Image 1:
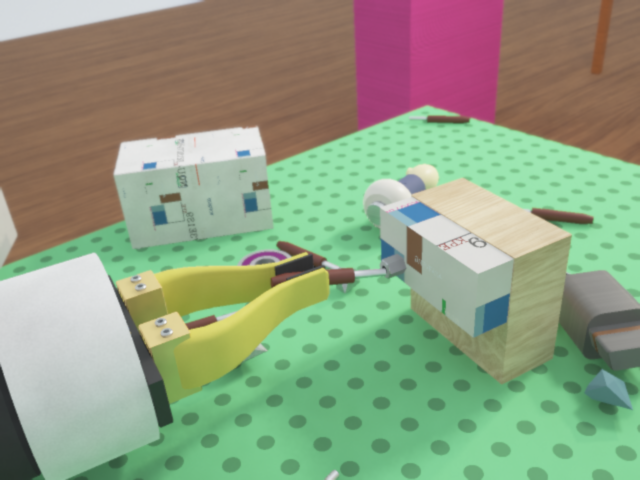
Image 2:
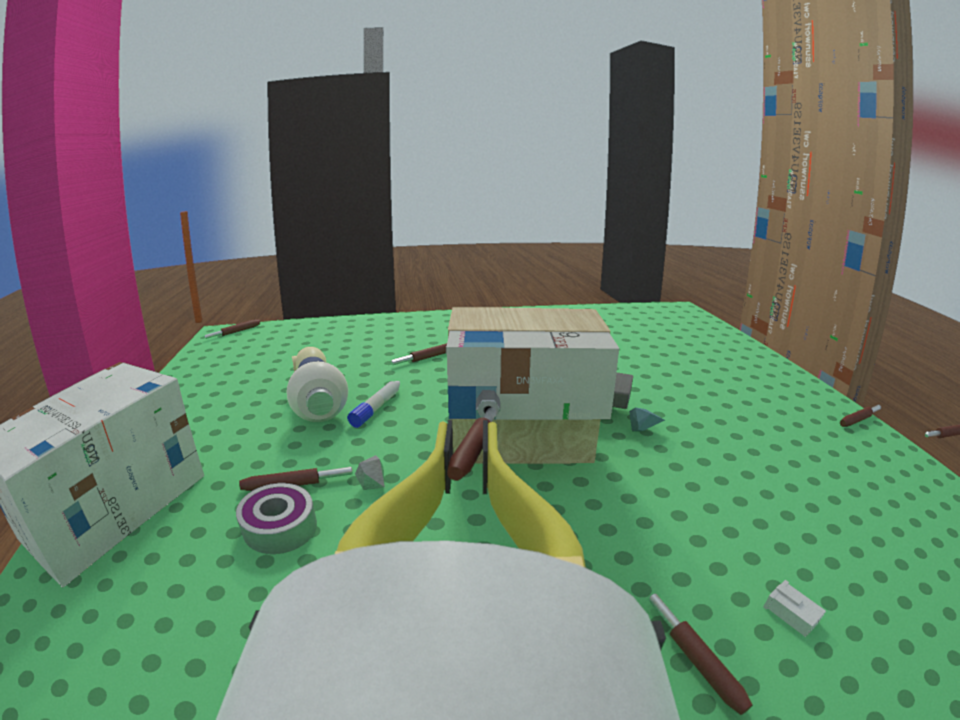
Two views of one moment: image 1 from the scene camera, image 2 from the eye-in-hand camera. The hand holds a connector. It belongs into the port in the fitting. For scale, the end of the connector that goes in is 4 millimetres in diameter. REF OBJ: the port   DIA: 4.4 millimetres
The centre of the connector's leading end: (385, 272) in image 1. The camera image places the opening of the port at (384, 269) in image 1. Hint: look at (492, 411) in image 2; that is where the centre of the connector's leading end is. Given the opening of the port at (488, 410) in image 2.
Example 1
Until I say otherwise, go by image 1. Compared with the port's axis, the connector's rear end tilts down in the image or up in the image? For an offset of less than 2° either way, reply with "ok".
up
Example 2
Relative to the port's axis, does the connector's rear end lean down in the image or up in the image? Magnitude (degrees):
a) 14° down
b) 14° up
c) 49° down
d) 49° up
b
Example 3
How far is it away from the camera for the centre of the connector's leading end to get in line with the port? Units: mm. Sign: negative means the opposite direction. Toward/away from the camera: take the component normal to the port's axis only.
1.0
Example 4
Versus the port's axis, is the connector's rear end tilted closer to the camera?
no
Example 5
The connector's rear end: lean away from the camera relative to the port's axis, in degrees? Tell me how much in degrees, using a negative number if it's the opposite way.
4
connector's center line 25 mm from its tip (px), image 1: (339, 276)
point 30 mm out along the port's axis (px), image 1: (334, 288)
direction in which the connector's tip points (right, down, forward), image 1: [0.95, -0.07, 0.29]
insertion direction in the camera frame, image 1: [0.87, -0.30, 0.39]
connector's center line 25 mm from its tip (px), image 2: (479, 433)
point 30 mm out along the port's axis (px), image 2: (488, 448)
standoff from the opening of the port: 0.5 mm
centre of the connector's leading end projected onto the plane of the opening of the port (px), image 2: (492, 411)
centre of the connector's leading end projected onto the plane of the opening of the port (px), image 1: (386, 271)
